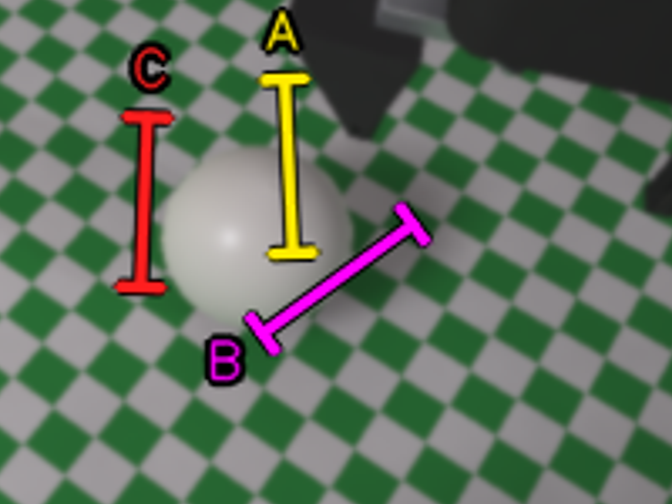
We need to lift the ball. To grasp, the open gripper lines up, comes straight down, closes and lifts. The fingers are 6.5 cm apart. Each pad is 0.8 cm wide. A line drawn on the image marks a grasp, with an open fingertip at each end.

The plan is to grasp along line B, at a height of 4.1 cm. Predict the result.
A finger catches its edge, and pushes it aside.
